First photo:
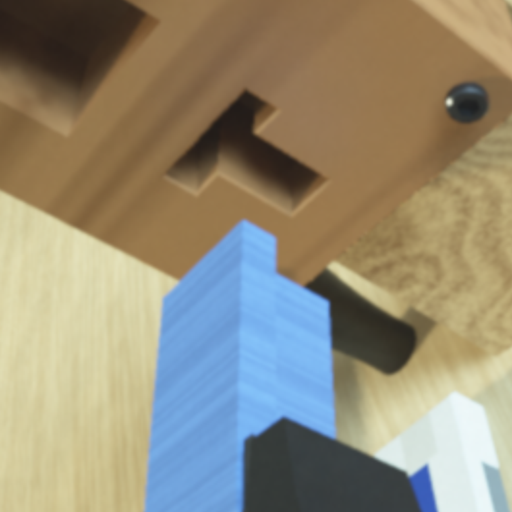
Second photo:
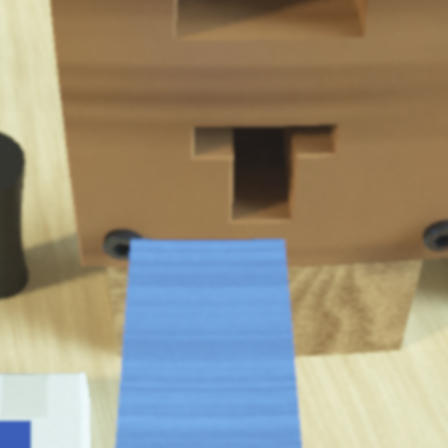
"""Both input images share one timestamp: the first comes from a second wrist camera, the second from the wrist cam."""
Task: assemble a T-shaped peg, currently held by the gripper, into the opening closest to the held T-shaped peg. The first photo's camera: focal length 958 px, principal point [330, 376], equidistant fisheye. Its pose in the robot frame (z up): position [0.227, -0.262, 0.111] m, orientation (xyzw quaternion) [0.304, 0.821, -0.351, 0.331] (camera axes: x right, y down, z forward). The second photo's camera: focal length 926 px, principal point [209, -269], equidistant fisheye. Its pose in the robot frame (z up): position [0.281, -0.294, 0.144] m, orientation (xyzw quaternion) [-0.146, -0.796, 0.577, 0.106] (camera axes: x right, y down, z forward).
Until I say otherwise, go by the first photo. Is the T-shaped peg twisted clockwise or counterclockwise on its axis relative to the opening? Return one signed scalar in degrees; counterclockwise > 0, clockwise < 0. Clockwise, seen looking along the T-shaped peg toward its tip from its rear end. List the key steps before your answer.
Across its tip, its midline runs from [208, 258] to [302, 307]
Matched to the opening, that would run from [208, 258] to [302, 307]
So it's rolled about 0°
=> 0

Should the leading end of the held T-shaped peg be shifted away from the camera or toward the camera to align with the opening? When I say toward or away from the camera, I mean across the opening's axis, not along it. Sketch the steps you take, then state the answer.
The first photo: tip at [256, 283], opening at [258, 167]
The second photo: tip at [207, 278], opening at [263, 177]
Let g be the gap along the axis, d the offset away from the first photo's camera, and s the offset to the right in the first photo
s ≈ 0.2 mm
In the first photo it looks 12.9 mm out along the axis: 0.64 g + 0.77 d = 12.9
In the second photo it looks -6.5 mm across the axis (right is positive): -0.85 d + 0.53 s = -6.5
Solving: g = 10.8 mm, d = 7.8 mm
=> Toward

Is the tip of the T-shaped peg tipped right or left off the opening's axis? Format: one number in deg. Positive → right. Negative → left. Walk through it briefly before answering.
Tip at [256, 283]
10 mm back along its center line: [256, 353]
If it were straight, that would be at [255, 353]
The difference has a component of 0.4 px right
At about 9.63 px/mm, that's 0.4 / 9.63 = 0.0 mm
Its rear end leans asin(0.0 / 10) = 0° that way
=> 0
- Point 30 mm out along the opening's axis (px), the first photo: [253, 378]
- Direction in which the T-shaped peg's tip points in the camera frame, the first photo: [-0.04, -0.79, 0.61]
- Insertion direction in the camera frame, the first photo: [-0.04, -0.79, 0.61]
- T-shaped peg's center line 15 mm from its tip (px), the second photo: [208, 396]
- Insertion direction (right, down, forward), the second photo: [0.00, -0.31, 0.95]
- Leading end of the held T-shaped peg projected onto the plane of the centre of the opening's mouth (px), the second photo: [207, 205]
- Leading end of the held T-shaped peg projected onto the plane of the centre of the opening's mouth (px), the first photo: [258, 217]

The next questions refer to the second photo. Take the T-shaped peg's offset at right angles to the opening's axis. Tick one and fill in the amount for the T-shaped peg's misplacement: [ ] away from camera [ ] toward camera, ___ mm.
Away from camera, 4.5 mm

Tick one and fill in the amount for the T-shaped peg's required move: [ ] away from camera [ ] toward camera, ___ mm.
Toward camera, 4.5 mm
